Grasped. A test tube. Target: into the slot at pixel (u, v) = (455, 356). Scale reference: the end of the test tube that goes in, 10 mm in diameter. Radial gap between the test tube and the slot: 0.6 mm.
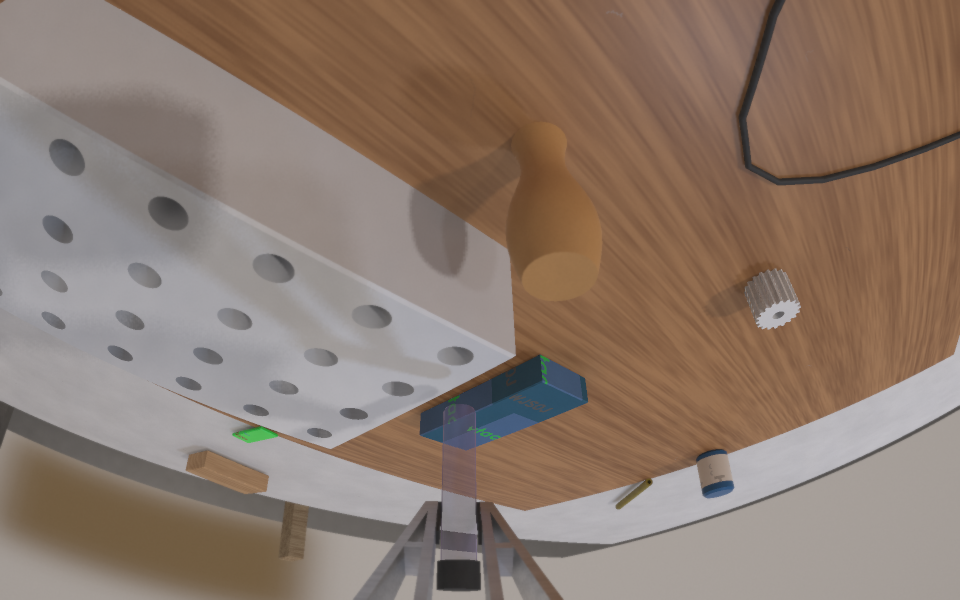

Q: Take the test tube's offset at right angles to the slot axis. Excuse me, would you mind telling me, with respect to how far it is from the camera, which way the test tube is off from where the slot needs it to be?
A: Too far from the camera
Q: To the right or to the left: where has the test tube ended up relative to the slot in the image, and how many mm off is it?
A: To the right, 1.6 mm
